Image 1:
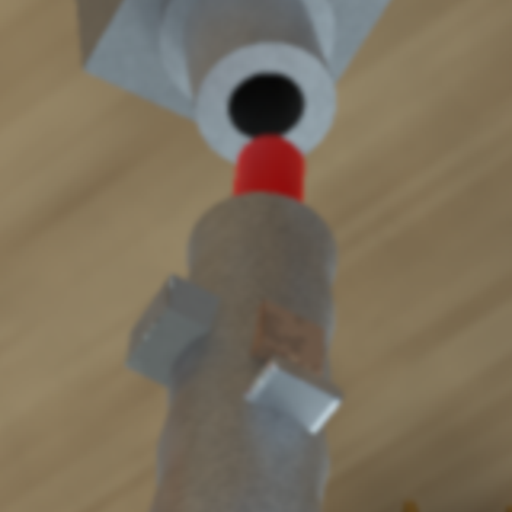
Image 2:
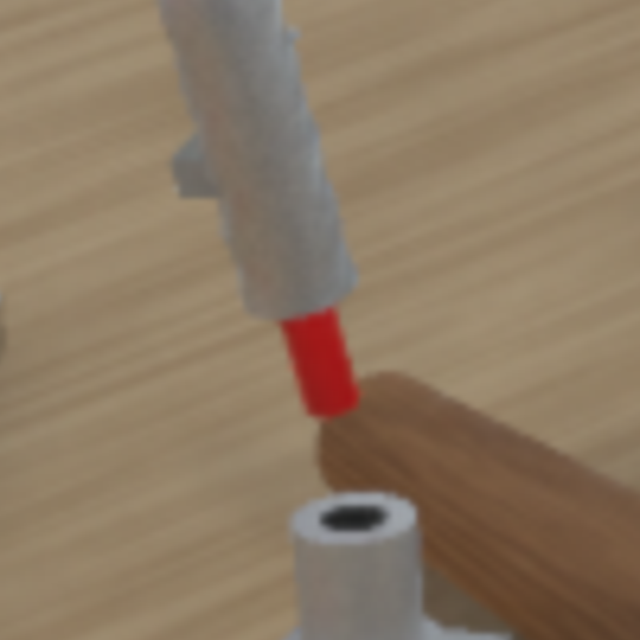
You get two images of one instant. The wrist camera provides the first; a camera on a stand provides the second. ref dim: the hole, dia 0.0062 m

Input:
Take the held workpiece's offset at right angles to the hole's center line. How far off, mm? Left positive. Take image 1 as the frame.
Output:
0.8 mm
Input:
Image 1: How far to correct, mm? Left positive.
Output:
-0.8 mm
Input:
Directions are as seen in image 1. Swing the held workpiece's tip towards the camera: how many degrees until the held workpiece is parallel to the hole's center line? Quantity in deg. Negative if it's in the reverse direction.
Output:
-1
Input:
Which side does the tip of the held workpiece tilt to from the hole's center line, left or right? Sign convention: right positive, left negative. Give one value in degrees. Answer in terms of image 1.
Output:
11
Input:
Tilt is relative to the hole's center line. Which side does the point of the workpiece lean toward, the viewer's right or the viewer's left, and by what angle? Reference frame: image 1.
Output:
The viewer's right, 11°
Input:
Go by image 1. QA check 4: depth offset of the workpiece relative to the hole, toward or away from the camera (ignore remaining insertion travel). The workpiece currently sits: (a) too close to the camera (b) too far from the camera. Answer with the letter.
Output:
a
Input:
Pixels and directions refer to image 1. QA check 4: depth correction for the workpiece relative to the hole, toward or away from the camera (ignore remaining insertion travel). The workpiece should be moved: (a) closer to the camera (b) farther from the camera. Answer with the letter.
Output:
b
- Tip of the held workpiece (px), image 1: (271, 163)
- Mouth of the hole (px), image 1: (266, 106)
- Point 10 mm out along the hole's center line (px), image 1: (281, 164)
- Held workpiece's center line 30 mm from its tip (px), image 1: (247, 408)
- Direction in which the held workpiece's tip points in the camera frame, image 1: [0.12, -0.56, 0.82]
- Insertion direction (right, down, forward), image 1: [-0.05, -0.51, 0.86]
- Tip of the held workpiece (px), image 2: (332, 404)
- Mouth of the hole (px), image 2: (353, 518)
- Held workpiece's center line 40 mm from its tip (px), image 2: (226, 26)
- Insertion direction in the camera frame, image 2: [0.03, 0.92, 0.38]
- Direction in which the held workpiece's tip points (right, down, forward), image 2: [0.19, 0.87, 0.46]
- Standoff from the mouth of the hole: 11.5 mm
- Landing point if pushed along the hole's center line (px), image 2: (341, 515)
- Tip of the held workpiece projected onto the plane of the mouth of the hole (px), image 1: (253, 96)
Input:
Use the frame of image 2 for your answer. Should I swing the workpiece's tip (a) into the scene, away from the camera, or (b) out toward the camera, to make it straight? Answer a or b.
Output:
b
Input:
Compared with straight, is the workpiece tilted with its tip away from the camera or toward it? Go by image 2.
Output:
It's tilted with its tip away from the camera.
